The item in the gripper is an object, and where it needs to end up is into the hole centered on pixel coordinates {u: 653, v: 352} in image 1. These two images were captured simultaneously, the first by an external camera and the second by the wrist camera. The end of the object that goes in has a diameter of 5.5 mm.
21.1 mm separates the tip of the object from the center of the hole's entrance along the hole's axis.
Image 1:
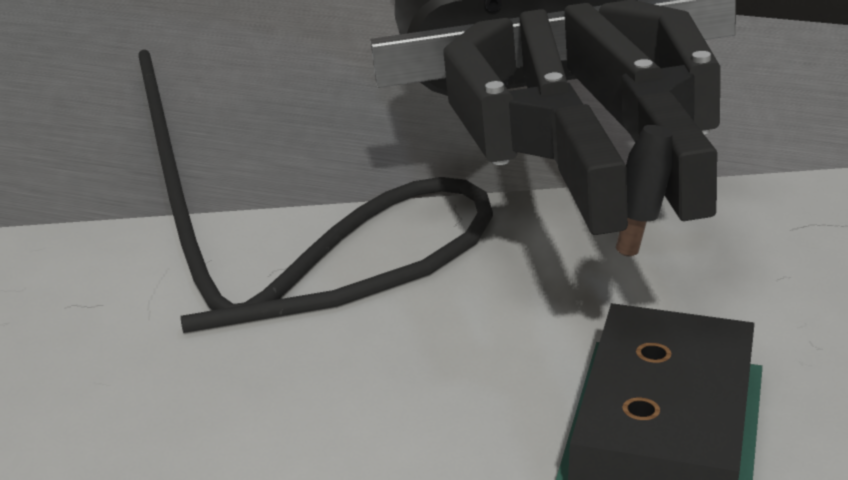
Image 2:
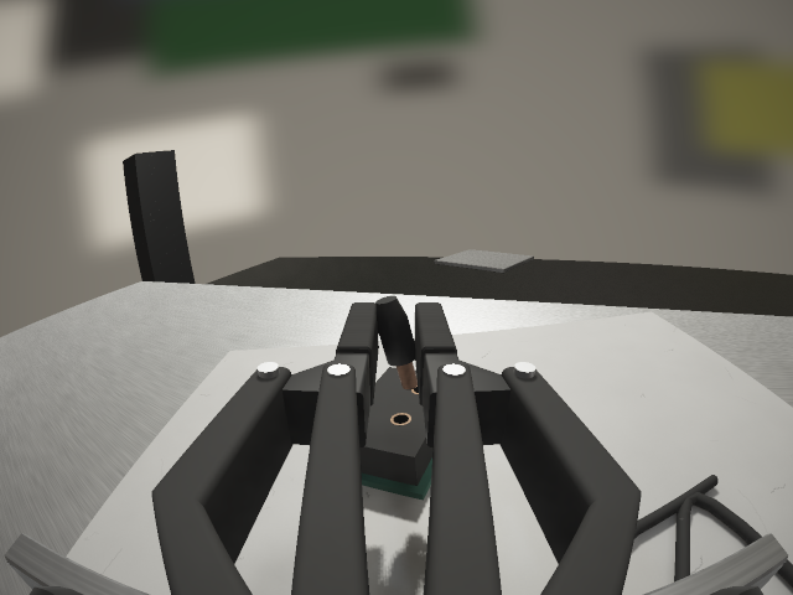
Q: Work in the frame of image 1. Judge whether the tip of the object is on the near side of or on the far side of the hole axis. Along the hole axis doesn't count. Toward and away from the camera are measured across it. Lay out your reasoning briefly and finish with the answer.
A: Image 1: tip at (626, 252), hole at (653, 352)
Image 2: tip at (410, 386), hole at (400, 419)
Let g be the gap along the axis, d the offset away from image 1's camera, and s the offset to the right in image 1
s ≈ -8.2 mm
In image 1 it looks 22.5 mm out along the axis: 0.83 g + 0.56 d + 0.01 s = 22.5
In image 2 it looks 10.4 mm out along the axis: 0.81 g - 0.55 d + 0.21 s = 10.4
Solving: g = 21.1 mm, d = 9.0 mm
Final answer: Far side
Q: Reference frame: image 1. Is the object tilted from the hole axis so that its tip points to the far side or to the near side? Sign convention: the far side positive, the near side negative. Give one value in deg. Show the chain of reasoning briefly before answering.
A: Tip at (626, 252)
30 mm back along its center line: (656, 135)
If it were straight, that would be at (635, 135)
The difference has a component of 2.4 px to the far side
At about 1.86 px/mm, that's 2.4 / 1.86 = 1.3 mm
Its tail end leans asin(1.3 / 30) = 2° that way, so its tip points to the near side
Final answer: -2
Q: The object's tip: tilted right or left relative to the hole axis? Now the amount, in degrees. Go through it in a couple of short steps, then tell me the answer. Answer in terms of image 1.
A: Tip at (626, 252)
30 mm back along its center line: (656, 135)
If it were straight, that would be at (635, 135)
The difference has a component of 21.6 px right
At about 4.57 px/mm, that's 21.6 / 4.57 = 4.7 mm
Its tail end leans asin(4.7 / 30) = 9° that way, so its tip points left
Final answer: 9 degrees left
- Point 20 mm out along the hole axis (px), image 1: (660, 279)
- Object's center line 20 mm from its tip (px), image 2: (395, 333)
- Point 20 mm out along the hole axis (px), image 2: (396, 374)
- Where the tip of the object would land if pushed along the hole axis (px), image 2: (415, 436)
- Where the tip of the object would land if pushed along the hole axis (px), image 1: (620, 328)
